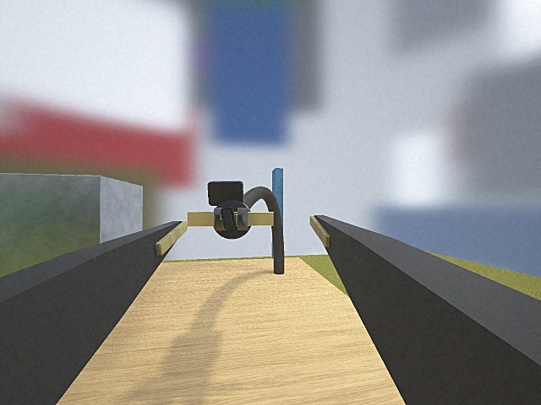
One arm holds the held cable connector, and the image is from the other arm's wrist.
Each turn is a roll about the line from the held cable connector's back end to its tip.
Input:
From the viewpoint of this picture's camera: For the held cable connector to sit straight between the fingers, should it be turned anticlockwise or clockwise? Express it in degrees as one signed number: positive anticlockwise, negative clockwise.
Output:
-12
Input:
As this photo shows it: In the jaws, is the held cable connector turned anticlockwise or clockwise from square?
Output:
Anticlockwise
